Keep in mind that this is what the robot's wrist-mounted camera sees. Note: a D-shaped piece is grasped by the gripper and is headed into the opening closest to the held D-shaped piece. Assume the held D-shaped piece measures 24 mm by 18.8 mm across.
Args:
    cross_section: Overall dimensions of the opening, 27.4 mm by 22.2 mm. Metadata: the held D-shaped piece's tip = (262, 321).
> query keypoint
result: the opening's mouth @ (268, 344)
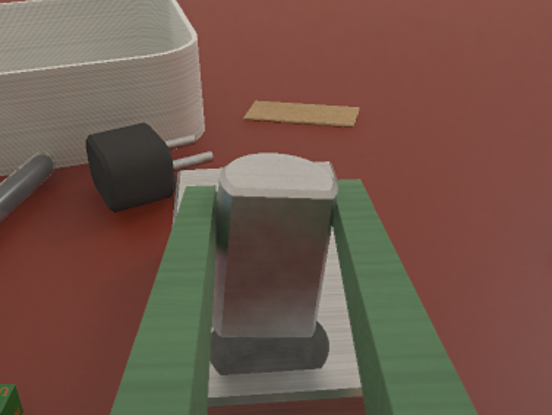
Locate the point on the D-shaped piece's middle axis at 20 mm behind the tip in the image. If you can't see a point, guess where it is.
(271, 245)
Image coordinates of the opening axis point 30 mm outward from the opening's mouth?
(263, 232)
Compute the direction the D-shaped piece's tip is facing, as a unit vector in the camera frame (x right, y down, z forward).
[-0.08, 0.89, 0.45]
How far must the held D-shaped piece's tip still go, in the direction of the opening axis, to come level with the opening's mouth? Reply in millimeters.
4.3 mm
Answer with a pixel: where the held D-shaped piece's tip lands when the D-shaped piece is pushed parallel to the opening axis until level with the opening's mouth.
(263, 335)
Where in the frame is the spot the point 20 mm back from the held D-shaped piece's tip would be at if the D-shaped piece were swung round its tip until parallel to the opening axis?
(258, 247)
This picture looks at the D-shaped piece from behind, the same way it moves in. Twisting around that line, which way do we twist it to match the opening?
Clockwise.
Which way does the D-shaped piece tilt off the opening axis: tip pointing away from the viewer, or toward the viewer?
toward
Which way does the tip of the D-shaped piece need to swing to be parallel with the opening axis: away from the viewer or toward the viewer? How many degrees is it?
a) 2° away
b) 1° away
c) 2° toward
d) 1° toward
a
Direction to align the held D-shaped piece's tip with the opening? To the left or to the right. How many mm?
1.1 mm right
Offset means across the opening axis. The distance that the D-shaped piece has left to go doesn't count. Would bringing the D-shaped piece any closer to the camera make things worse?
No
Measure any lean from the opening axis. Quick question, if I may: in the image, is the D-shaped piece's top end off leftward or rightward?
It is off 7° rightward.
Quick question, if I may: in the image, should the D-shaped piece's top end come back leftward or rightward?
It should come back 7° leftward.
